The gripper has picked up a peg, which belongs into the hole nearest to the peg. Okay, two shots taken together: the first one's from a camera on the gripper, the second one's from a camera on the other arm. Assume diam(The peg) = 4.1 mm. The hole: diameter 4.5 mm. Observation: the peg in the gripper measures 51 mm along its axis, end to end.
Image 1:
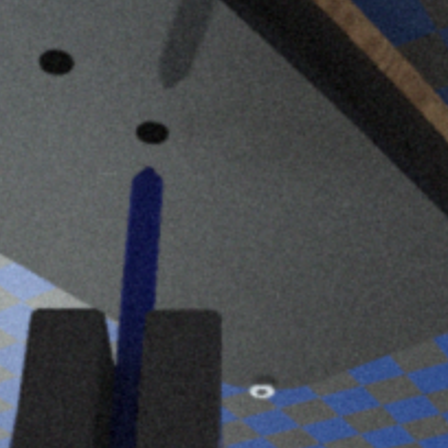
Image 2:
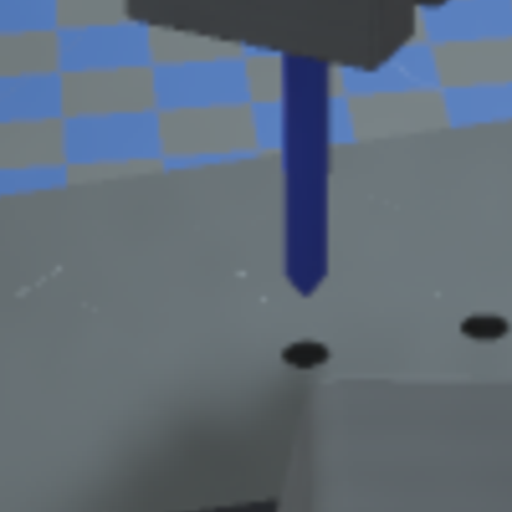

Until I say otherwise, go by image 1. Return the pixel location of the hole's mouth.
(152, 132)

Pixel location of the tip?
(148, 168)

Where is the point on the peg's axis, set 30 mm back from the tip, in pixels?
(132, 368)

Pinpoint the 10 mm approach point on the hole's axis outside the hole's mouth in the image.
(146, 188)

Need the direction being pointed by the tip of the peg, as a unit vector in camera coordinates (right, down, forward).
[0.02, -0.90, 0.44]

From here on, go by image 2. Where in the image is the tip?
(306, 294)

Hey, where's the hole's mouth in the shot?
(306, 354)

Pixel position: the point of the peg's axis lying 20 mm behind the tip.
(305, 98)

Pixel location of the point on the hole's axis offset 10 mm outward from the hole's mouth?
(306, 261)

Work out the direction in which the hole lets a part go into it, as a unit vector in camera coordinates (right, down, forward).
[0.10, 0.75, 0.66]

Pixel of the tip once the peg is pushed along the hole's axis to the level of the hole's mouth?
(306, 354)

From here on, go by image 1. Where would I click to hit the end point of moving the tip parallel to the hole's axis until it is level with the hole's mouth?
(152, 132)

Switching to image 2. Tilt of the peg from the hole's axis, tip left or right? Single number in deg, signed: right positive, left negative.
0

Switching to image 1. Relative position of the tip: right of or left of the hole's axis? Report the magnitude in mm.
0.0 mm
